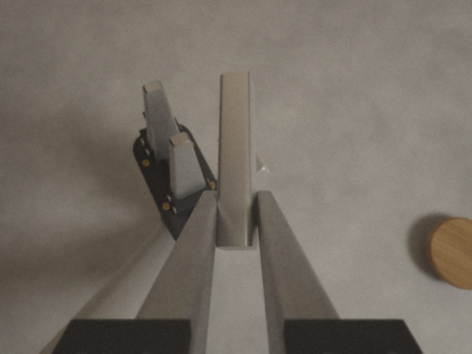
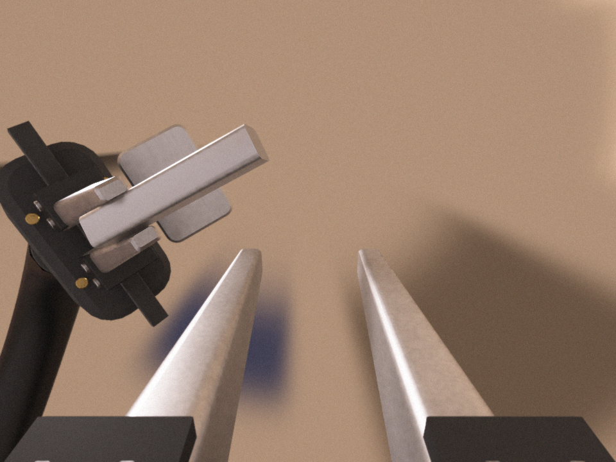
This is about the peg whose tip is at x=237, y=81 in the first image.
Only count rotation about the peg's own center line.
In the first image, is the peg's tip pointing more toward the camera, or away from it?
Away

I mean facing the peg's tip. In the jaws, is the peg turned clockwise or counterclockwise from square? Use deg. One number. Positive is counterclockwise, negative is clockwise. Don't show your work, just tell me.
-15

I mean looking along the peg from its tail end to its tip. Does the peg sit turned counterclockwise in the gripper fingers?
Yes

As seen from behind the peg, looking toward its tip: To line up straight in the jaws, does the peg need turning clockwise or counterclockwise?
Clockwise

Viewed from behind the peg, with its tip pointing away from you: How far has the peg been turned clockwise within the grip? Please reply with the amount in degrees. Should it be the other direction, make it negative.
-15
